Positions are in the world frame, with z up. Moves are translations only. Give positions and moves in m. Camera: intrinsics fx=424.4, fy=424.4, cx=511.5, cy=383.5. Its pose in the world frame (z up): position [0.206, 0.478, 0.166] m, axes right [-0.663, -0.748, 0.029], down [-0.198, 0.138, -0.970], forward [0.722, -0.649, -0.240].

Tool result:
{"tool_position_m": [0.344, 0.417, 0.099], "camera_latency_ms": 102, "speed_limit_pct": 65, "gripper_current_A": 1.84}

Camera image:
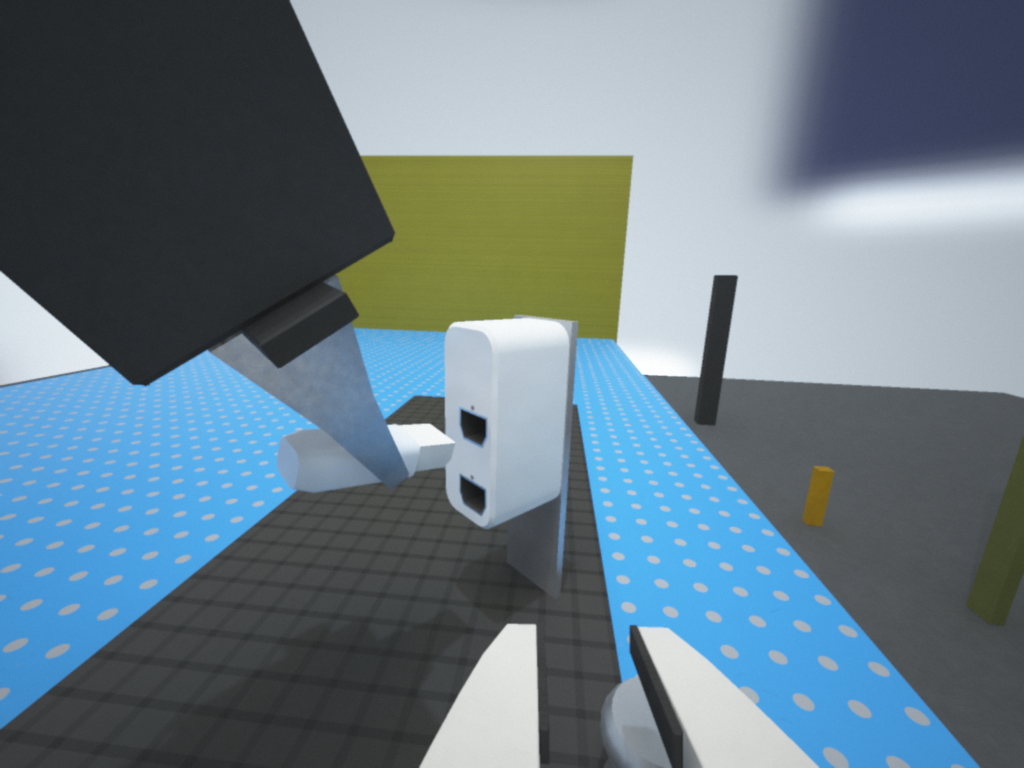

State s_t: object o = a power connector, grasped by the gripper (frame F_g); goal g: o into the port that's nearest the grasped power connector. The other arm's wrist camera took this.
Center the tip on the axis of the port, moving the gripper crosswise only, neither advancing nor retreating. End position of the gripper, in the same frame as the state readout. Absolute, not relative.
[0.346, 0.417, 0.102]
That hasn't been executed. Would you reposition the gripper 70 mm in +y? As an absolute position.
[0.344, 0.487, 0.099]
